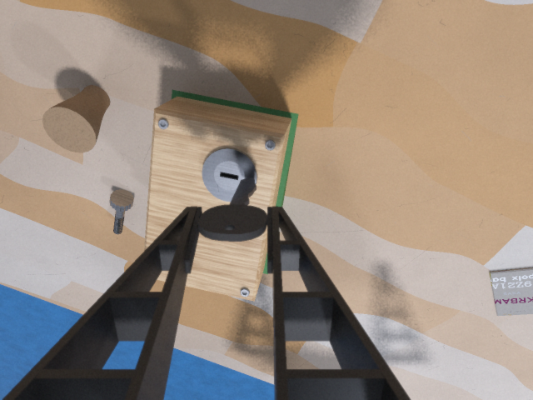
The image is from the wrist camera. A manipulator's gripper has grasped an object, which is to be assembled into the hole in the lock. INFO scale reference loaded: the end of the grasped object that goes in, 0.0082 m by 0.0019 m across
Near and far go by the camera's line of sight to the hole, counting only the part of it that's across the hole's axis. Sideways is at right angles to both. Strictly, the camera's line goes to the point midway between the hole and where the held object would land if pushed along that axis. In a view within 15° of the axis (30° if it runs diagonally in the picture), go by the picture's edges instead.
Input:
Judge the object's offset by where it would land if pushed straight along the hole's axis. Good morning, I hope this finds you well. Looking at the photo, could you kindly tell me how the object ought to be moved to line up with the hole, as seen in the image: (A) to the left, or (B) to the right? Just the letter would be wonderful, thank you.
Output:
A
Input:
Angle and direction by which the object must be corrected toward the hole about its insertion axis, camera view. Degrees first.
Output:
9° clockwise
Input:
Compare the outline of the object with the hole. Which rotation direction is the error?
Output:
Counterclockwise
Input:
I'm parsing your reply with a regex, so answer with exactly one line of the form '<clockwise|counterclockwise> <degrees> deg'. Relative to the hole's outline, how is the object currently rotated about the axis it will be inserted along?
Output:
counterclockwise 9 deg
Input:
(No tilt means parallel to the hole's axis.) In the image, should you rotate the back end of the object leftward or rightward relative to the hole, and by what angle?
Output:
Leftward, 2°
